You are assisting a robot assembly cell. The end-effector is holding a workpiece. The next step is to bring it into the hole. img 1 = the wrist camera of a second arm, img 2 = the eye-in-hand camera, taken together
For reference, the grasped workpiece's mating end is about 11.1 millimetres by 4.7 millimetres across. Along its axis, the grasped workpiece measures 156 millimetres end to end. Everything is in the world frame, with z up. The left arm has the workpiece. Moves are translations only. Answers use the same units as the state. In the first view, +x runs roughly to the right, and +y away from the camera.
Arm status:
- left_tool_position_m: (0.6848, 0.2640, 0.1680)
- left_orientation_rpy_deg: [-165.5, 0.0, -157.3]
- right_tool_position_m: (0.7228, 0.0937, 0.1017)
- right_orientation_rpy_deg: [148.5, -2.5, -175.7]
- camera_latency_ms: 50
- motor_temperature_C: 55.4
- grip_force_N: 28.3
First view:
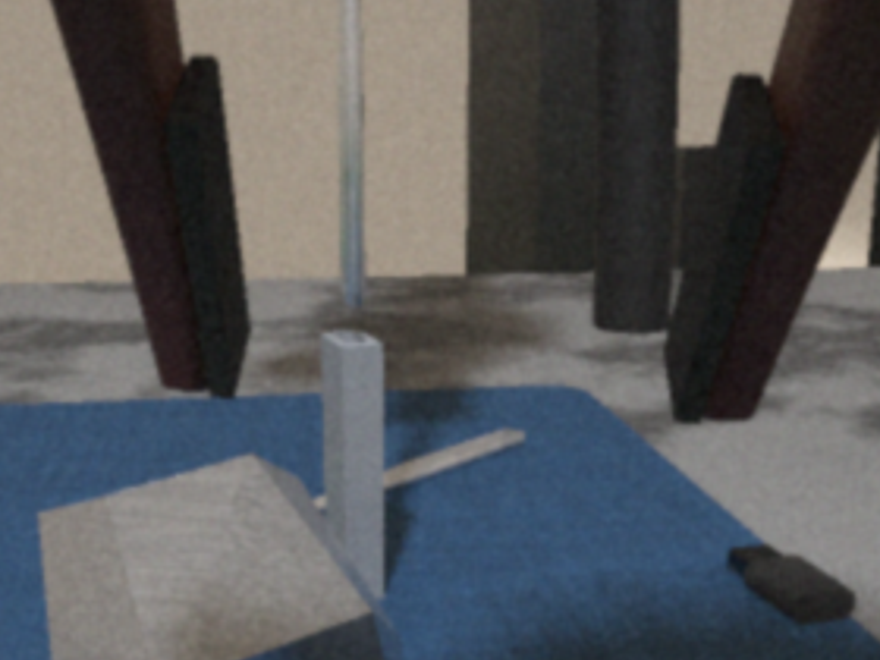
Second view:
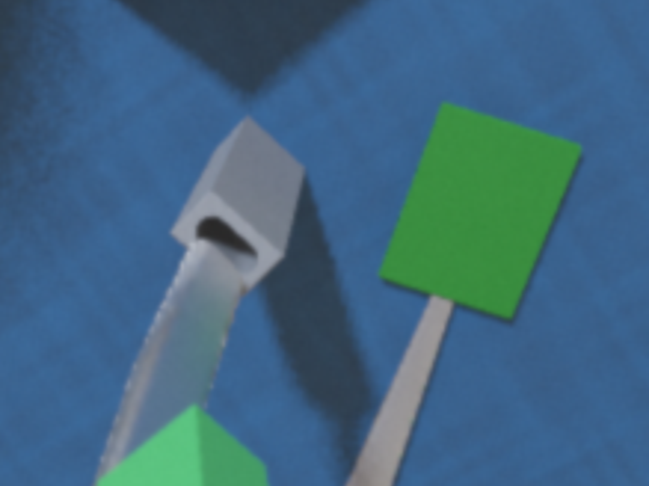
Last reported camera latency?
50 ms
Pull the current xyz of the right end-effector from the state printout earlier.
(0.7228, 0.0937, 0.1017)
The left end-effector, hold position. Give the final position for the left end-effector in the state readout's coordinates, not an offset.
(0.6848, 0.2640, 0.1680)
